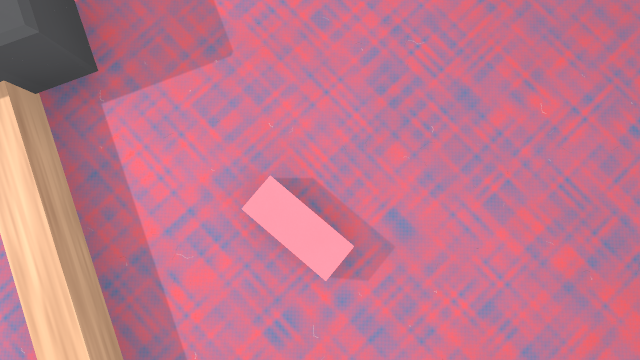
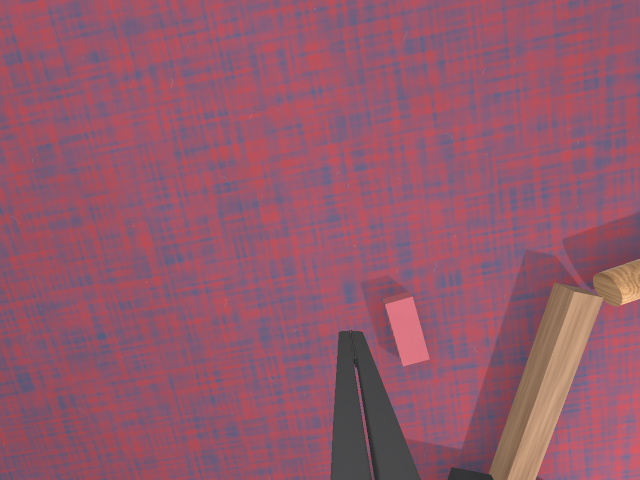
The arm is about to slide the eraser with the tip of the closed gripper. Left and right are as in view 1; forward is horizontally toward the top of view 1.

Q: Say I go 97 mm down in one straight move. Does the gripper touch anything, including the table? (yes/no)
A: no
